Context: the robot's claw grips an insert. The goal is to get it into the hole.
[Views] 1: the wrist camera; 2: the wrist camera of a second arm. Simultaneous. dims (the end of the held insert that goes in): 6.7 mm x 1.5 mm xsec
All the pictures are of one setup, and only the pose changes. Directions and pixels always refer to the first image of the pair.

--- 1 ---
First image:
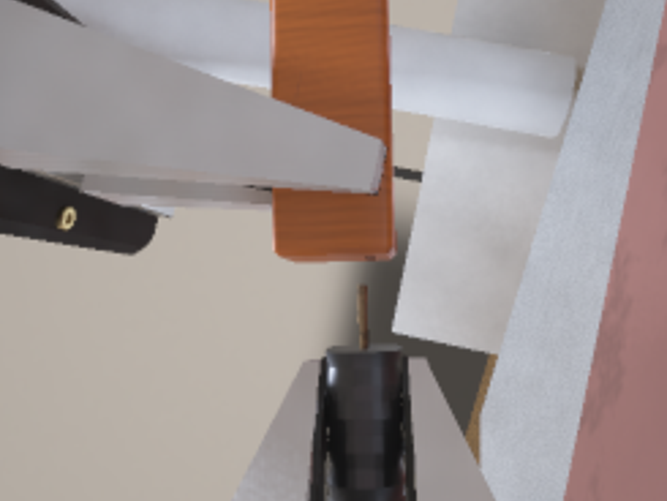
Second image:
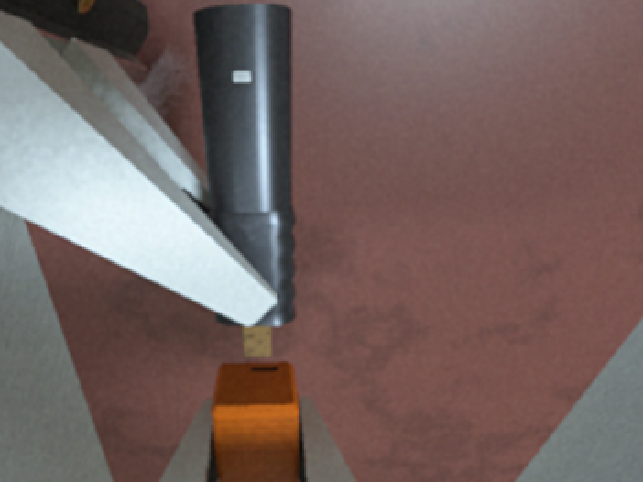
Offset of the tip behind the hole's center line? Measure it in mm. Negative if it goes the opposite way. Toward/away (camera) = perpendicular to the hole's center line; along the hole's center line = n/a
-1.4
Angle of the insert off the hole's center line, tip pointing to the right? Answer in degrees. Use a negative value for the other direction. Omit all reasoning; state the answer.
0
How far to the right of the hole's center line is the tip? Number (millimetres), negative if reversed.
-1.5
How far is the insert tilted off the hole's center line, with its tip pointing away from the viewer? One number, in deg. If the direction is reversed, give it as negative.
0
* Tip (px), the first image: [362, 285]
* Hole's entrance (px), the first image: [370, 258]
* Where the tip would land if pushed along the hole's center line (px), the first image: [361, 258]

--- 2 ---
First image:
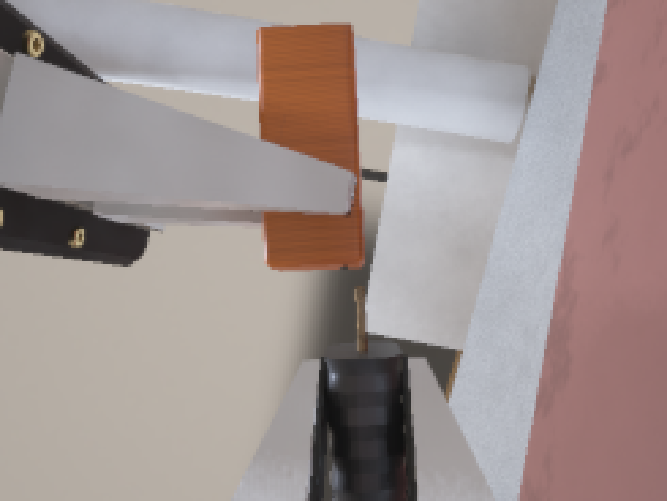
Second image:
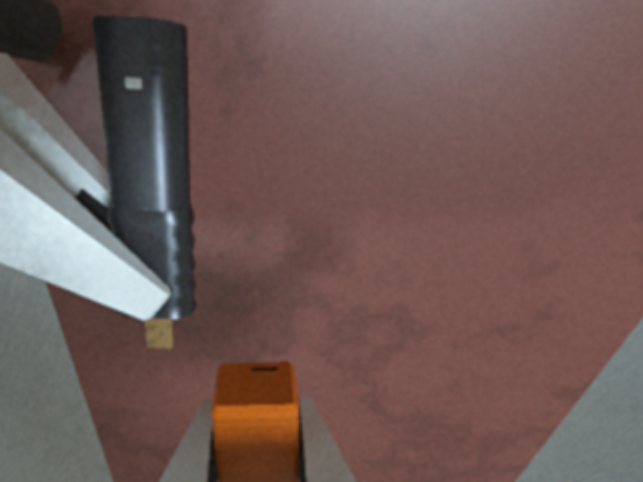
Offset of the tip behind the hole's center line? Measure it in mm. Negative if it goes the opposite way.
-26.0
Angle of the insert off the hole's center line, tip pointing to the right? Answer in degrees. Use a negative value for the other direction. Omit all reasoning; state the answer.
0
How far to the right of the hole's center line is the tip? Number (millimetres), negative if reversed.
+2.7
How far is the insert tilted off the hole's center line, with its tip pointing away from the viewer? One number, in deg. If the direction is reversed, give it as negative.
-5
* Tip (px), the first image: [359, 287]
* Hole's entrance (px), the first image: [344, 267]
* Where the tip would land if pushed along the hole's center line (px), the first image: [358, 257]

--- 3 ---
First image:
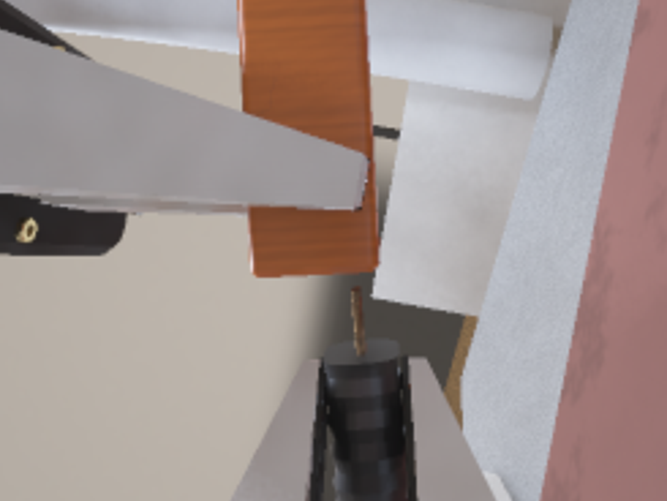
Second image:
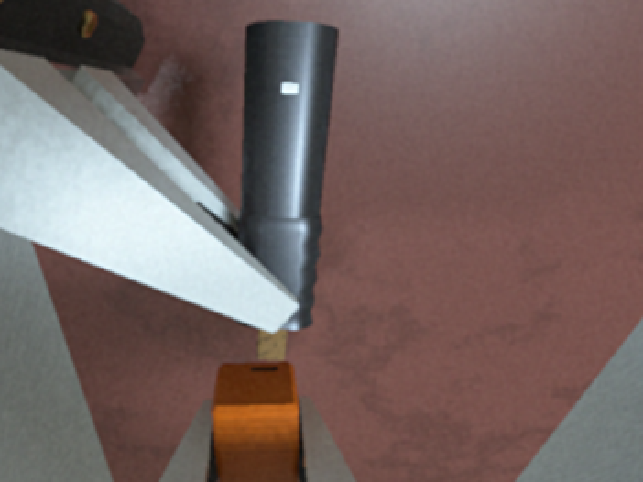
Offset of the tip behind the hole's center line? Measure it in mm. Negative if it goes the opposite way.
+1.6
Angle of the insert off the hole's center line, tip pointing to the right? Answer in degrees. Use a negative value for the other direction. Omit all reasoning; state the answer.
-2
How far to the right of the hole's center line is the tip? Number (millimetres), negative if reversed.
+0.1
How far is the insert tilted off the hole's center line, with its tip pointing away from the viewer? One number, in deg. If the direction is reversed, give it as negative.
-5
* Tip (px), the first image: [355, 288]
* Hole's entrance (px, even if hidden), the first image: [354, 271]
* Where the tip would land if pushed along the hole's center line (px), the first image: [354, 271]

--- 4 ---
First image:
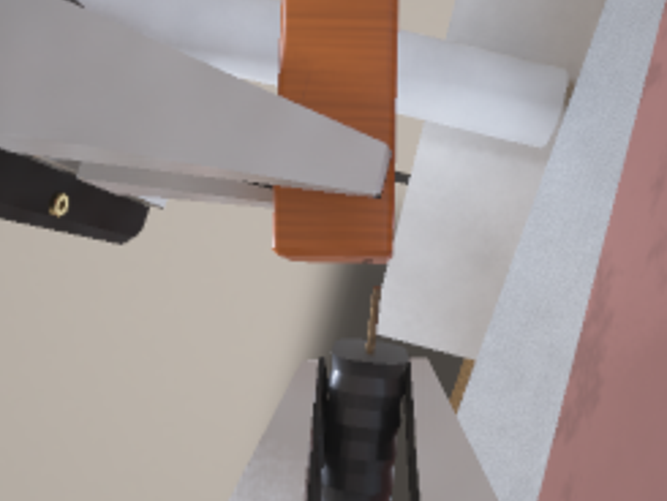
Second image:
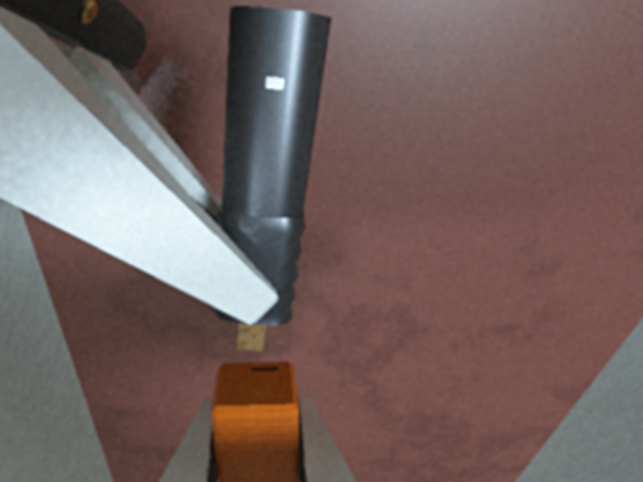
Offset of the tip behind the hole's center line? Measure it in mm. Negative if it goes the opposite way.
-3.6
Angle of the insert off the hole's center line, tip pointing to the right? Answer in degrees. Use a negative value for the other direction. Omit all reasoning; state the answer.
+5
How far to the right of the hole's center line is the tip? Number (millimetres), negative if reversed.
+1.8
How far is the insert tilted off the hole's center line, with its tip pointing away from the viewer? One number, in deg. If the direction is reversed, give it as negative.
-7
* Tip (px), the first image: [377, 288]
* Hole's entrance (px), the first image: [367, 261]
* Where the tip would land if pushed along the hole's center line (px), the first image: [378, 260]

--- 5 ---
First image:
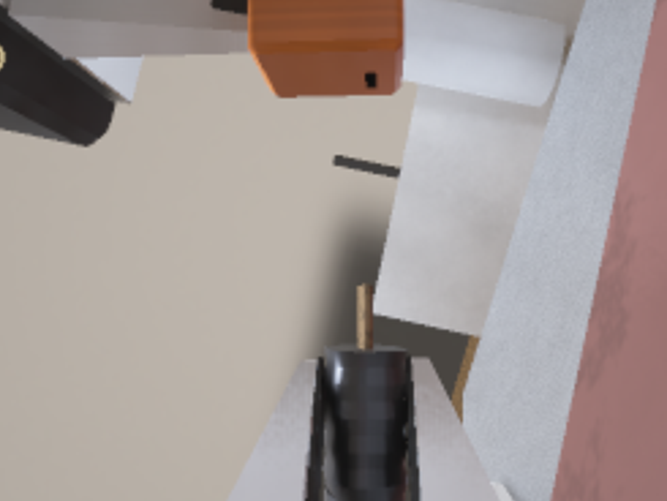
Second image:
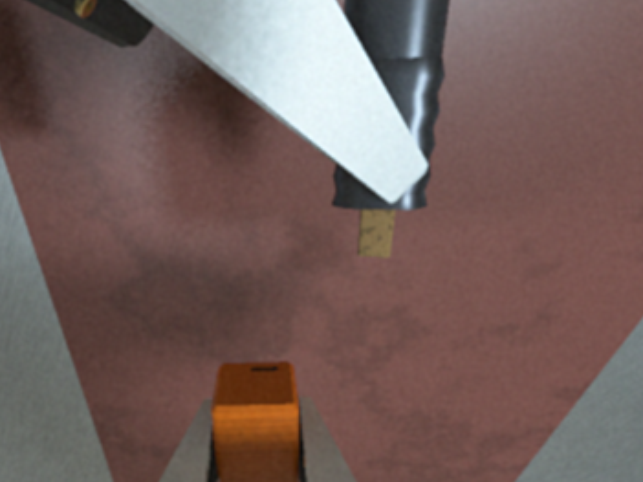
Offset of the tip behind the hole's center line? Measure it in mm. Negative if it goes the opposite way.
+23.8
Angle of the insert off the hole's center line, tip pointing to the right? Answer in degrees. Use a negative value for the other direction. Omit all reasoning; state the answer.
+1
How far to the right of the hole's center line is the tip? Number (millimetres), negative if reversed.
-1.6
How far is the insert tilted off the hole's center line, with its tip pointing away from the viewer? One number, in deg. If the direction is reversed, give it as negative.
0
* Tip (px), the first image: [364, 285]
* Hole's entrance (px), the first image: [371, 80]
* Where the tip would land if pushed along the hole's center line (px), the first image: [362, 127]

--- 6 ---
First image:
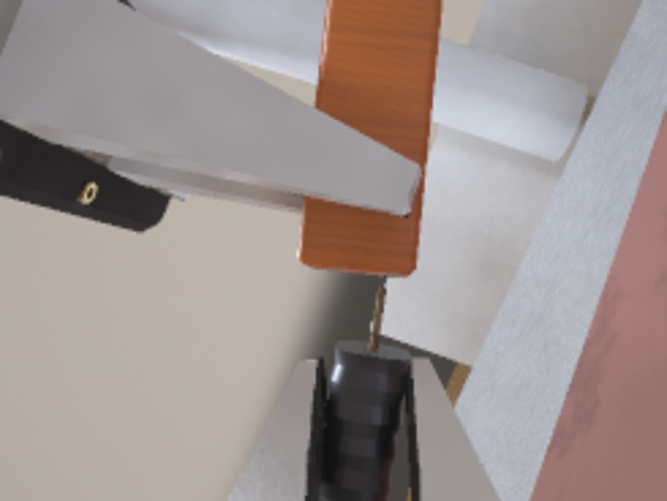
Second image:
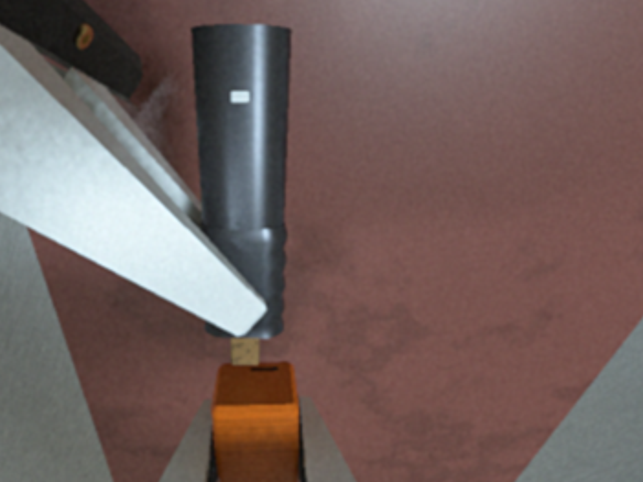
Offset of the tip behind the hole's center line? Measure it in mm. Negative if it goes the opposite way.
-4.6
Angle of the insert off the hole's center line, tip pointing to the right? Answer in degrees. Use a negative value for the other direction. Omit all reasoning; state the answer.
+3
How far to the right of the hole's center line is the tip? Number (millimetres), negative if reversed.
-0.8
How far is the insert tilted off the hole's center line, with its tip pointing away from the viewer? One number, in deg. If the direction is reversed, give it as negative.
-3
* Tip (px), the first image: [383, 287]
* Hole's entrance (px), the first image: [388, 275]
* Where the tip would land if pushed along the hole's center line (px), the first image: [384, 274]
